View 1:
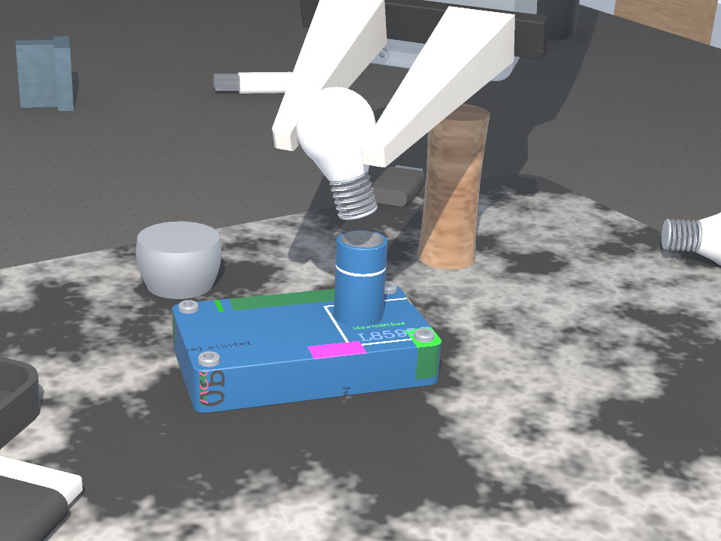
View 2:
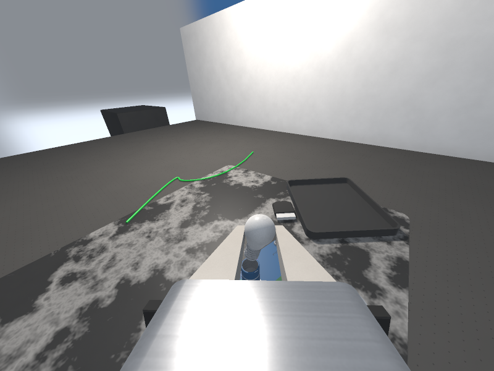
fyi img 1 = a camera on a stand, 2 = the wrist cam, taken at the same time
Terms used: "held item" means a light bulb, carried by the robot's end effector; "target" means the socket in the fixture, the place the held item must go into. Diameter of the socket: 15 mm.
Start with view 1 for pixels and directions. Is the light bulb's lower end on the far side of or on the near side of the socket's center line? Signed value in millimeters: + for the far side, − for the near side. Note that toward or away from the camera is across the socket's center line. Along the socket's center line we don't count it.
-2.0

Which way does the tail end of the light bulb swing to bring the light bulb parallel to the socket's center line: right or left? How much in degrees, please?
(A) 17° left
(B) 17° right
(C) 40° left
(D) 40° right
B

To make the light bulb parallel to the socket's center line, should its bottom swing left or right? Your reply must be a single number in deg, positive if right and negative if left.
-17

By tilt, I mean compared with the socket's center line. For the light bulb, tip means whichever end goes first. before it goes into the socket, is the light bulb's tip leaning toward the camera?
yes

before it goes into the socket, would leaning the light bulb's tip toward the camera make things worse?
yes
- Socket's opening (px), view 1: (362, 238)
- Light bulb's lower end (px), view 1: (358, 212)
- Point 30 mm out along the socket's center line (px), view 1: (366, 155)
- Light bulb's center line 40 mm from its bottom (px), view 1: (328, 97)
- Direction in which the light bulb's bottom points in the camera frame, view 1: [0.24, 0.91, 0.35]
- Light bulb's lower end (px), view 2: (250, 254)
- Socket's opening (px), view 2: (250, 264)
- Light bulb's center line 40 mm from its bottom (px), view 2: (263, 220)
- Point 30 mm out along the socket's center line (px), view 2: (248, 241)
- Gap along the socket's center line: 10.4 mm
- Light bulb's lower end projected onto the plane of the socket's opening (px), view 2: (251, 262)
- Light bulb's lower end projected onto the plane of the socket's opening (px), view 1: (356, 241)

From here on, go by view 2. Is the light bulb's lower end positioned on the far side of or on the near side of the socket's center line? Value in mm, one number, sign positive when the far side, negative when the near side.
2.5

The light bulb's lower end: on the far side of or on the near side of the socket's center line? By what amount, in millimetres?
Far side, 2.5 mm

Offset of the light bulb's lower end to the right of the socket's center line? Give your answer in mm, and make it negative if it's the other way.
1.1

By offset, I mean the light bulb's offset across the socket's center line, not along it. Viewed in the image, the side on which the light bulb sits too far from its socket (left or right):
Right
